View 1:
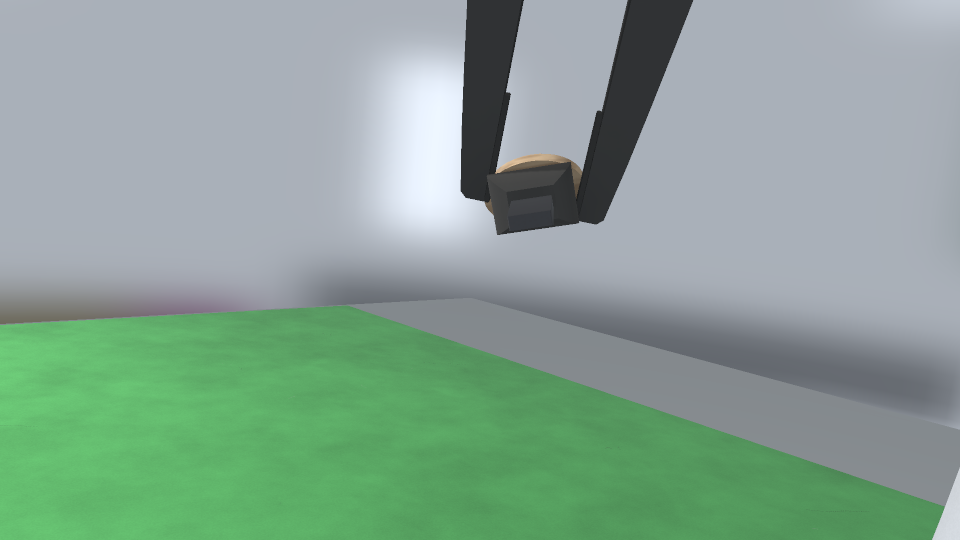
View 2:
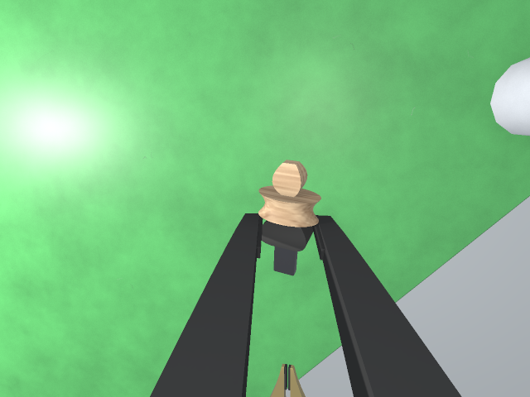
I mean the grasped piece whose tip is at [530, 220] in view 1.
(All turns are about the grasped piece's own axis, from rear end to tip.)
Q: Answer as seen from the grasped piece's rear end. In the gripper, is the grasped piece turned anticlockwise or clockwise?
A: Clockwise
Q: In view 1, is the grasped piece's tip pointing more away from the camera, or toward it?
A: Toward
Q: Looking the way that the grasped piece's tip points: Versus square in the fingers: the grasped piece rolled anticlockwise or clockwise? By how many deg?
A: 21° clockwise
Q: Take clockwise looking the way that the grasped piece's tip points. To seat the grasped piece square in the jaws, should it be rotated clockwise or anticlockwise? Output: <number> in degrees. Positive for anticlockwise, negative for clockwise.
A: 21
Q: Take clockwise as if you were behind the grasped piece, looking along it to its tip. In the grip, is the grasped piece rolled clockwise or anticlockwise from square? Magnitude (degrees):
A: 21° clockwise
